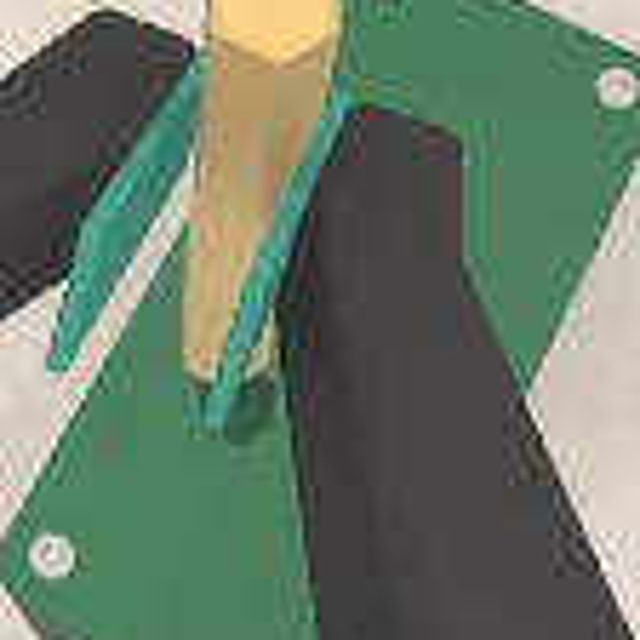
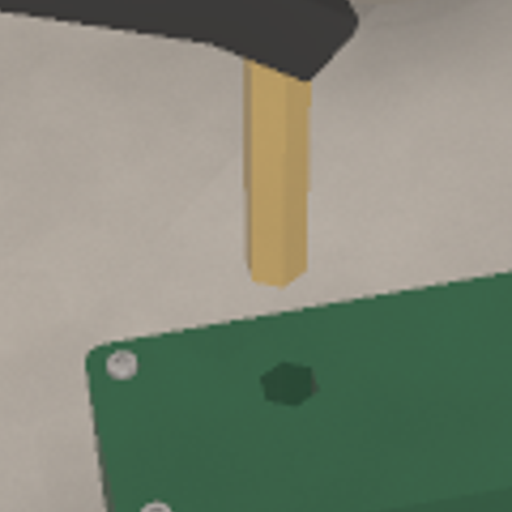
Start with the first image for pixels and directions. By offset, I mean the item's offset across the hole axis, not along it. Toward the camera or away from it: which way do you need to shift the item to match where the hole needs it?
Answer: Away
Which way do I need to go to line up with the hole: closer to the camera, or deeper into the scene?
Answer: Deeper into the scene.
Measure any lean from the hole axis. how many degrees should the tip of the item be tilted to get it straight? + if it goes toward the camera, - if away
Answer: +2°
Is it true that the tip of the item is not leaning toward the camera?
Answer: Yes
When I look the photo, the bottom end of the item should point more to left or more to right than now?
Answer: right
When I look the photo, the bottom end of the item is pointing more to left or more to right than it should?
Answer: left
